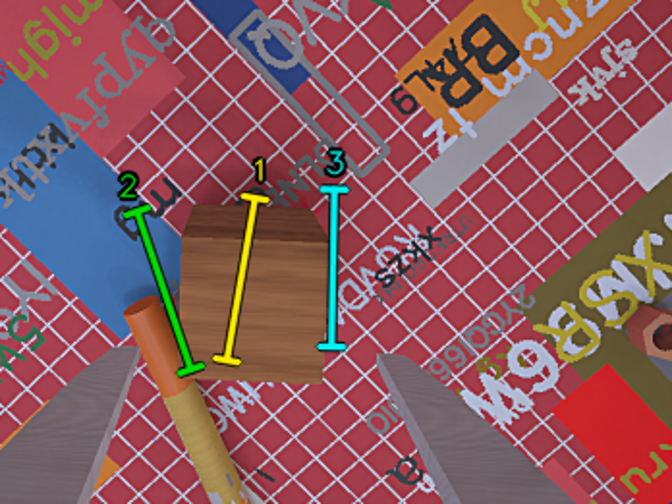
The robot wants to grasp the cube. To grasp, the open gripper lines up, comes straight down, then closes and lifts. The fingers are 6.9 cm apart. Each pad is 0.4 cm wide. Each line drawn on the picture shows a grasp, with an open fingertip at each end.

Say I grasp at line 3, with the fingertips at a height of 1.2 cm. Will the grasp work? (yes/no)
no
